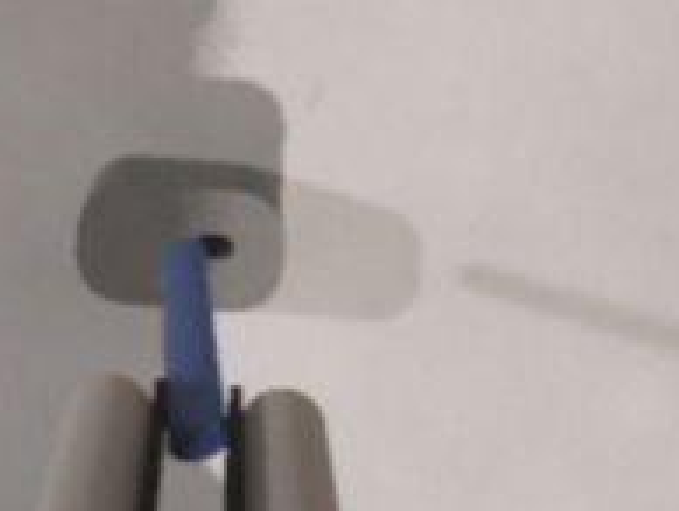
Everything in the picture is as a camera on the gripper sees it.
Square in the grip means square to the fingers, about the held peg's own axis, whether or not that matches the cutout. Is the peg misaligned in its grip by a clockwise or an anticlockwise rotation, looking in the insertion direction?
Anticlockwise

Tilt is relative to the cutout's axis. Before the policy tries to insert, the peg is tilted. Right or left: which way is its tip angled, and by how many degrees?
Left, 3.8 degrees

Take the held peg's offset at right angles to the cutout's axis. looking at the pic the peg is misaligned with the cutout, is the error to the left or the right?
to the left

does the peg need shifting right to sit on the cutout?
yes

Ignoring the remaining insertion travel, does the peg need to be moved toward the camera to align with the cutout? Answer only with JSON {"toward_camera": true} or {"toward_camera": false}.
{"toward_camera": false}

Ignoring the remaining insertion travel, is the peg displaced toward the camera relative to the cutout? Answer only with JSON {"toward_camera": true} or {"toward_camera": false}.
{"toward_camera": true}

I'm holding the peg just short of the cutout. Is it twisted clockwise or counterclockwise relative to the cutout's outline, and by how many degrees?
Counterclockwise, 18.2 degrees.

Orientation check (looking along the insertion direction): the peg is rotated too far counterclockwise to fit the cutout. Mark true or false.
True
